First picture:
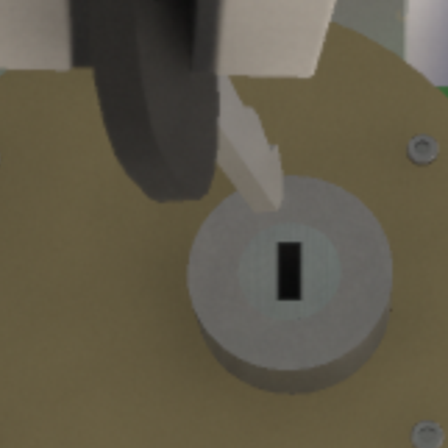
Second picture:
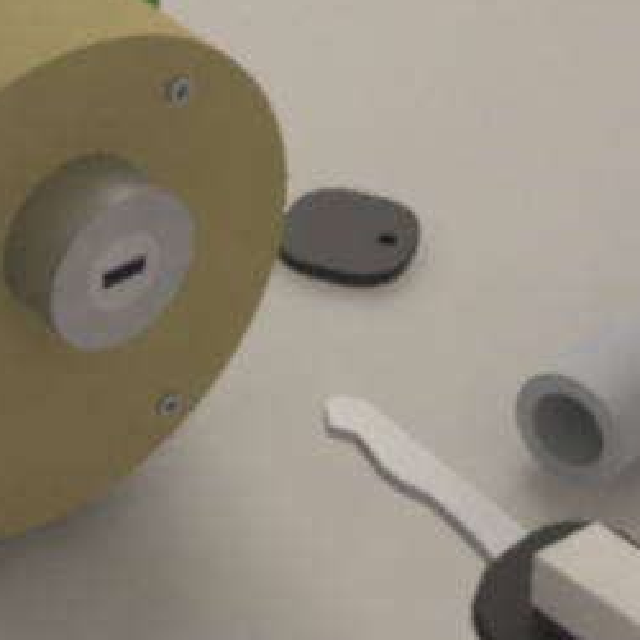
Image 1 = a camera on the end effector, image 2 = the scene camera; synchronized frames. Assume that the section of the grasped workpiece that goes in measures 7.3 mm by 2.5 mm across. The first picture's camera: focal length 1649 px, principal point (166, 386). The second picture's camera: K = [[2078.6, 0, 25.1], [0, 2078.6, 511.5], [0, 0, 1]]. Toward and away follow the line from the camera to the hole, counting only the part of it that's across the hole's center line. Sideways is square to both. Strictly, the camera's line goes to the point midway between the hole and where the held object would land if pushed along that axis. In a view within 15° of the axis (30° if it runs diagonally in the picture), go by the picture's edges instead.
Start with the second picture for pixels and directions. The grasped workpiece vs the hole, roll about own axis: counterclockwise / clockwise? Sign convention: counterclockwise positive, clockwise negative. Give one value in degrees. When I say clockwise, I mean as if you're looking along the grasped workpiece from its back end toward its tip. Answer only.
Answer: 1
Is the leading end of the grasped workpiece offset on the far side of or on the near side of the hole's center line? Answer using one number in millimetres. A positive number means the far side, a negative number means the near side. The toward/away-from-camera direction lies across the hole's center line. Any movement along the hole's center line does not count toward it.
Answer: 2.9
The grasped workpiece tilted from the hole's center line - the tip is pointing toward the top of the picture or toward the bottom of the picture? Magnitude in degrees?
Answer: Up, 2 deg
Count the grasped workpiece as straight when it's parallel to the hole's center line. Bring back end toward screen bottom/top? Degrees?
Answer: Toward screen top, 2°
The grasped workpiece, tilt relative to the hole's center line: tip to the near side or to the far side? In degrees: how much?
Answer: Near side, 9 deg
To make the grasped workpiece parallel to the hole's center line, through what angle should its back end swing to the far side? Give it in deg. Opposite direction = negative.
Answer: -9
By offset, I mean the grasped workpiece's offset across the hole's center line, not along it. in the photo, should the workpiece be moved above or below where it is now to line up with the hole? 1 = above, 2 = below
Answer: 2
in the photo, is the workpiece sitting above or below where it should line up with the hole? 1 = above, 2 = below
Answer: 1
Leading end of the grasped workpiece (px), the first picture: (271, 186)
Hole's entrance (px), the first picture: (289, 271)
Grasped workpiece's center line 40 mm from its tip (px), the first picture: (178, 46)
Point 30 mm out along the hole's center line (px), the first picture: (279, 185)
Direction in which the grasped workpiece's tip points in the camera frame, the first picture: [0.25, 0.17, 0.95]
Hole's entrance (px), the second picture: (123, 272)
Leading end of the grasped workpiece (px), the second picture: (330, 405)
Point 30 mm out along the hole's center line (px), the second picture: (256, 376)
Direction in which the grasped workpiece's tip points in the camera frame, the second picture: [-0.65, -0.61, 0.46]
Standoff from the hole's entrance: 40.6 mm
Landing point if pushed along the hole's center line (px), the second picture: (146, 263)
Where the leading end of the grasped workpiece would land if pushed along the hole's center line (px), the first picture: (286, 302)
